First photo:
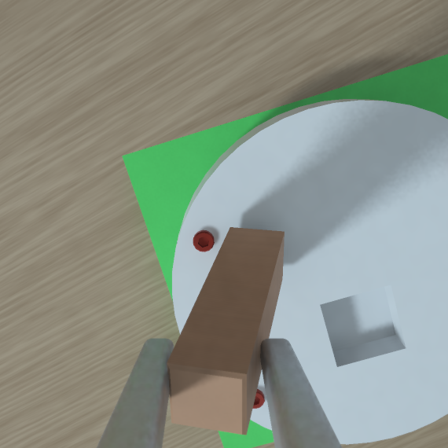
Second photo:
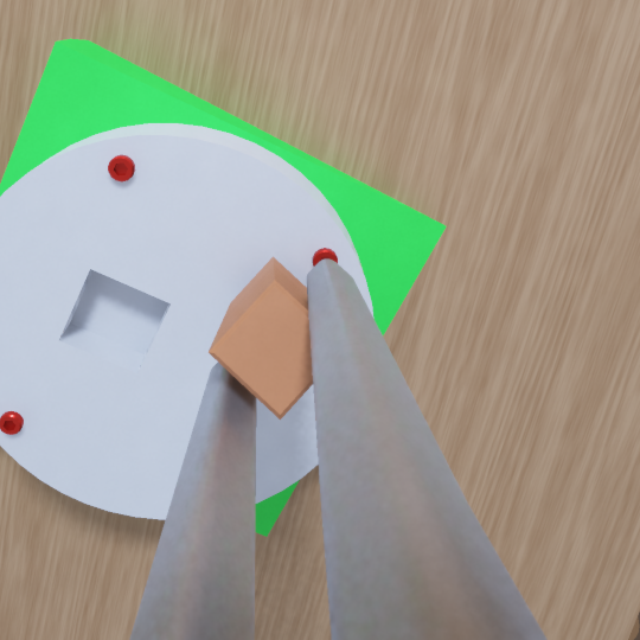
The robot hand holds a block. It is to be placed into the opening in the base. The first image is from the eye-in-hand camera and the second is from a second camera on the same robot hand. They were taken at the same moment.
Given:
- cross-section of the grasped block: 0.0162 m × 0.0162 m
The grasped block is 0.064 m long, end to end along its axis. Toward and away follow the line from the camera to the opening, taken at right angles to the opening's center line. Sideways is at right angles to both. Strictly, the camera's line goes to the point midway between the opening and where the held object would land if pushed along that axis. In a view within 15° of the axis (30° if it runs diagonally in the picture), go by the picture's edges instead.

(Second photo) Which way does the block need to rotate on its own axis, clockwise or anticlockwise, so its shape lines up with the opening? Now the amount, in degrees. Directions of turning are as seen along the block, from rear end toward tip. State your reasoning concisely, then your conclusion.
Across its tip, its midline runs from (255, 321) to (293, 279)
Matched to the opening, that would run from (262, 326) to (287, 274)
So it's rolled about 17° clockwise
=> Anticlockwise, 17°
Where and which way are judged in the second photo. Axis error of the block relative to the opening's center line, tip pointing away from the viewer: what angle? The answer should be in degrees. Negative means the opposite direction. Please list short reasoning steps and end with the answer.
Tip at (274, 300)
50 mm back along its center line: (276, 334)
If it were straight, that would be at (274, 414)
The difference has a component of 71.6 px toward the viewer
At about 4.82 px/mm, that's 71.6 / 4.82 = 14.9 mm
Its rear end leans asin(14.9 / 50) = 17° that way, so its tip points away from the viewer
=> 17
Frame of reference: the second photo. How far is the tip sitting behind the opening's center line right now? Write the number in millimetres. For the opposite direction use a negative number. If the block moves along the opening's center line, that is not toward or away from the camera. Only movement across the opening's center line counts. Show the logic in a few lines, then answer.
The second photo: tip at (274, 300), opening at (114, 322)
The first photo: tip at (257, 252), opening at (363, 326)
Let g be the gap along the axis, d the offset away from the second photo's camera, and s the offset to the right in the second photo
s ≈ 39.3 mm
In the second photo it looks -21.7 mm out along the axis: 0.5 g + 0.85 d - 0.18 s = -21.7
In the first photo it looks -15.1 mm across the axis (right is positive): 1.0 d + 0.1 s = -15.1
Solving: g = 3.1 mm, d = -19.0 mm
=> -19.0
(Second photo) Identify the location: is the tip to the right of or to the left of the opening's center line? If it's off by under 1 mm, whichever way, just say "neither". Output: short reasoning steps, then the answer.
Tip at (274, 300), opening at (114, 322)
Gap along the axis ≈ 3.3 mm
Pushed straight in, it lands at (274, 295)
Its miss has a component of 148.1 px to the right
Scale that way ≈ 3.77 px/mm
Offset = 148.1 / 3.77 = 39.3 mm
=> Right
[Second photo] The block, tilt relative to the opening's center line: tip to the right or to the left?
Right
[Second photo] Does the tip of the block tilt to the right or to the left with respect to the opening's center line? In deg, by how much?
Right, 4°
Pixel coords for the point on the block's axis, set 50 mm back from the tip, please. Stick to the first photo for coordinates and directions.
(221, 357)
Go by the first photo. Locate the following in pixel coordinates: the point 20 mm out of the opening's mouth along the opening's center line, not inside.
(381, 356)
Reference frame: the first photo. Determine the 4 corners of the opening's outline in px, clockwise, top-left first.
(319, 304), (390, 284), (405, 348), (337, 367)
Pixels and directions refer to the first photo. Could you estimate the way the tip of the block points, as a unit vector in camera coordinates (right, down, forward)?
[0.23, -0.45, 0.87]
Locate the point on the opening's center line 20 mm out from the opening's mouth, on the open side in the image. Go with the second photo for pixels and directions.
(95, 361)
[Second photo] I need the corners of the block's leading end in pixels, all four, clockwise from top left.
(273, 260), (314, 298), (276, 340), (234, 302)
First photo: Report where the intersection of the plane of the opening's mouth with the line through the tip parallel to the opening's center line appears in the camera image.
(256, 249)
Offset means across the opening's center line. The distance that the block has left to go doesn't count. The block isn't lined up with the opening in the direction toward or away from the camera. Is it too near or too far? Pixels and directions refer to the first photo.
Too near
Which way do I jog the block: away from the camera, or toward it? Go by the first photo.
away
